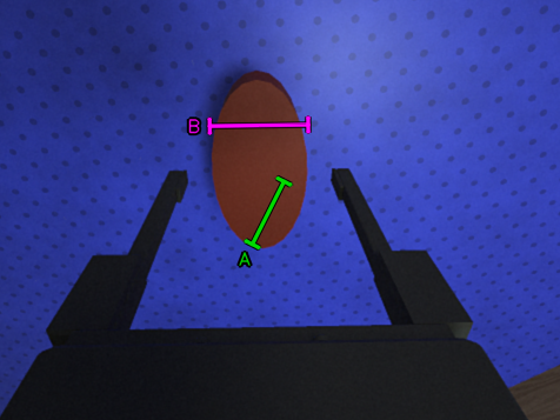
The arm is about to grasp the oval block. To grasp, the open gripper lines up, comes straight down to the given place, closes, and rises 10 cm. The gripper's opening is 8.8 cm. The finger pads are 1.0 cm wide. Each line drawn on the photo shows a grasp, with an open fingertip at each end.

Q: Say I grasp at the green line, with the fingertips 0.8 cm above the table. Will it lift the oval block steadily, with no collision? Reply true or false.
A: false
